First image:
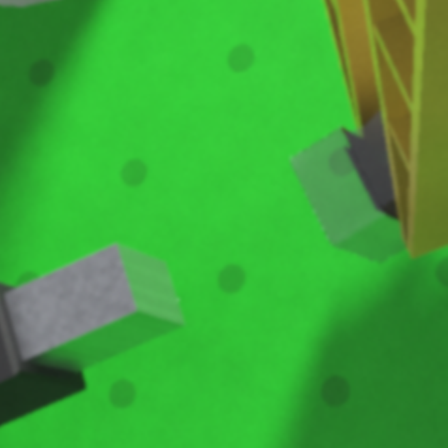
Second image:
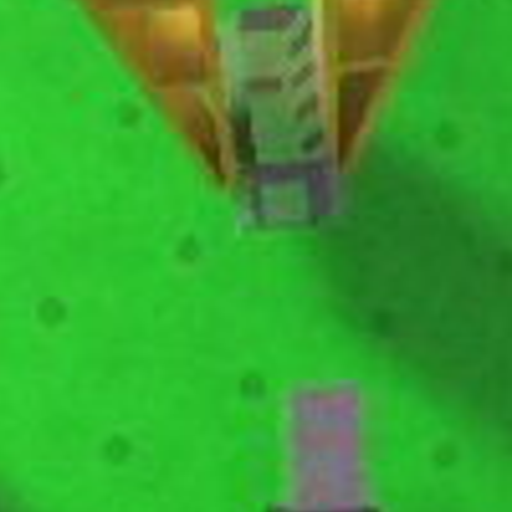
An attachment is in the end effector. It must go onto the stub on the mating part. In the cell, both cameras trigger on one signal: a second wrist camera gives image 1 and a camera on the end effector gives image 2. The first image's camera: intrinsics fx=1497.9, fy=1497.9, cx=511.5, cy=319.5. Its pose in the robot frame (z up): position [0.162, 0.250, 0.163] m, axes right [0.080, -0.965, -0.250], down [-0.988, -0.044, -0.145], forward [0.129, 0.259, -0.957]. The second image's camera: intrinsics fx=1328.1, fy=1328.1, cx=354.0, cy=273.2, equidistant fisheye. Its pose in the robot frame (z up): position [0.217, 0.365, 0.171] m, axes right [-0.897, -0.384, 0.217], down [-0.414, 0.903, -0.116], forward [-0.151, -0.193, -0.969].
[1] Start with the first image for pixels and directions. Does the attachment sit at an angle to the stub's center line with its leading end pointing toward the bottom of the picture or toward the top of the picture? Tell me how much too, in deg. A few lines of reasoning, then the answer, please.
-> Leading end at (335, 213)
10 mm back along its center line: (398, 174)
If it were straight, that would be at (403, 183)
The difference has a component of 9.9 px toward the top of the picture
At about 7.71 px/mm, that's 9.9 / 7.71 = 1.3 mm
Its back end leans asin(1.3 / 10) = 7° that way, so its leading end points toward the bottom of the picture
Answer: Down, 7°
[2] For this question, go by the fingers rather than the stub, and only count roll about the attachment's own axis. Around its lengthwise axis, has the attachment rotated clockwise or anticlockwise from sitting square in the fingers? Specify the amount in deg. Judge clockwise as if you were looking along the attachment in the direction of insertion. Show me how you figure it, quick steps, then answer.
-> Across its leading end, its midline runs from (313, 170) to (356, 256)
Square in the fingers, that would run from (318, 173) to (352, 254)
So it's rolled about 11° anticlockwise
Answer: Anticlockwise, 11°
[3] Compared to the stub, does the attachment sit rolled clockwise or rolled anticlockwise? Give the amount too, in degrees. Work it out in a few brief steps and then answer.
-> Across its leading end, its midline runs from (313, 170) to (356, 256)
Matched to the stub, that would run from (314, 170) to (356, 256)
So it's rolled about 2° anticlockwise
Answer: Anticlockwise, 2°
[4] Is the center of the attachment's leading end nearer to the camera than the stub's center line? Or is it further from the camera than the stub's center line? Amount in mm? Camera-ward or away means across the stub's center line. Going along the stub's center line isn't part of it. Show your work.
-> The first image: leading end at (335, 213), stub at (151, 285)
The second image: leading end at (289, 224), stub at (316, 387)
Let g be the gap along the axis, d the offset away from the first image's camera, and s the offset downward in the first image
s ≈ 1.1 mm
In the first image it looks 25.4 mm out along the axis: 0.93 g + 0.38 d = 25.4
In the second image it looks -3.3 mm across the axis (right is positive): -0.51 d + 0.86 s = -3.3
Solving: g = 23.9 mm, d = 8.3 mm
Answer: Further, 8.3 mm
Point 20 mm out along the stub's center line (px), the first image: (288, 225)
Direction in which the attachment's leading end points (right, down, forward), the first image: [-0.85, 0.49, 0.20]
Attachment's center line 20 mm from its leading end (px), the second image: (271, 91)
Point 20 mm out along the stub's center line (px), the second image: (312, 244)
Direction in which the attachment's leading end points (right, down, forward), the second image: [0.14, 0.99, -0.03]
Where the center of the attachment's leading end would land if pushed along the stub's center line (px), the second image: (293, 389)
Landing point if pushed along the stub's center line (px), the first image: (176, 283)
